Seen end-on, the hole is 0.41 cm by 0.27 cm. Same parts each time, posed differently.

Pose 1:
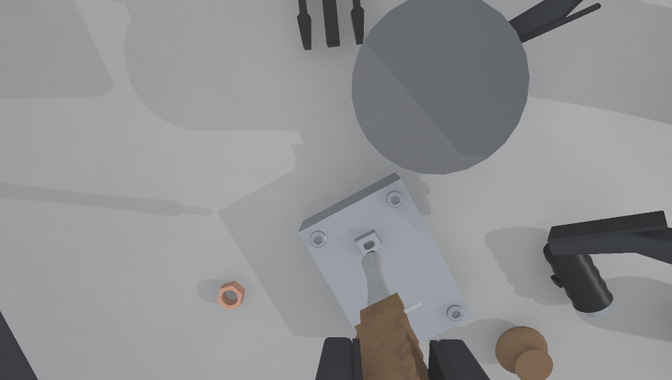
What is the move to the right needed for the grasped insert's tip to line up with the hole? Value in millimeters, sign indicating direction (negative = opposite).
0
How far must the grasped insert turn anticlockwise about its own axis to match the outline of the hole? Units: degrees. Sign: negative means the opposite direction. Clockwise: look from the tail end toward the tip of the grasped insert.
0.0
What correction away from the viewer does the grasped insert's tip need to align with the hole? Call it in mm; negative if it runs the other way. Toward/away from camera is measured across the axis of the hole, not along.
0
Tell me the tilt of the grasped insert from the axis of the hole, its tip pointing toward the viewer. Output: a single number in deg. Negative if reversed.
0.0
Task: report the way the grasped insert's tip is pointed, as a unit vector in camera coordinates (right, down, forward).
[0.02, -0.18, 0.98]

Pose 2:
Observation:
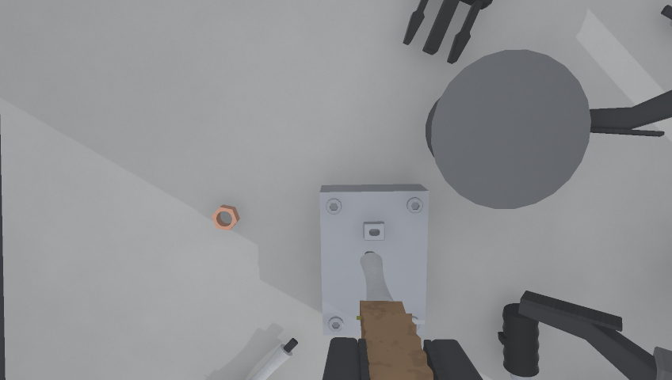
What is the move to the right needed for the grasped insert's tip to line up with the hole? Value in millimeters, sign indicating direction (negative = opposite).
3
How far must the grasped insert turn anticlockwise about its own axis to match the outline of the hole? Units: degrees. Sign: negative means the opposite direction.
1.4
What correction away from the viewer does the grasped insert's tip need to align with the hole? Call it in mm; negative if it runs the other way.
-1
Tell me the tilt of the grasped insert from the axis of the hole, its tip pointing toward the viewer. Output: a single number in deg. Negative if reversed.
0.0
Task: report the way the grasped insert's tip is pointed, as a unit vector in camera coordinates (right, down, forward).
[0.02, -0.18, 0.98]

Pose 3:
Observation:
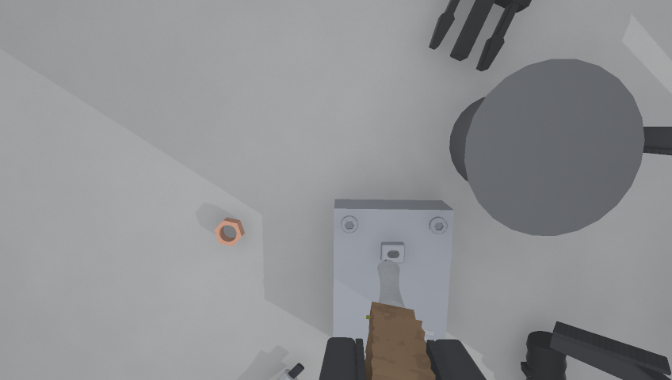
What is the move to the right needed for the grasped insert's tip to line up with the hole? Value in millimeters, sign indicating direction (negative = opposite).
3
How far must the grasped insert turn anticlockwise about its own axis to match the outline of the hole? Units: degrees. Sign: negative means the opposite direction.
8.5
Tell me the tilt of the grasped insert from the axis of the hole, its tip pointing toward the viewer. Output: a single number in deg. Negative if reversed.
-4.5
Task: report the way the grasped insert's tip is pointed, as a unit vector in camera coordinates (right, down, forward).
[0.11, -0.13, 0.99]
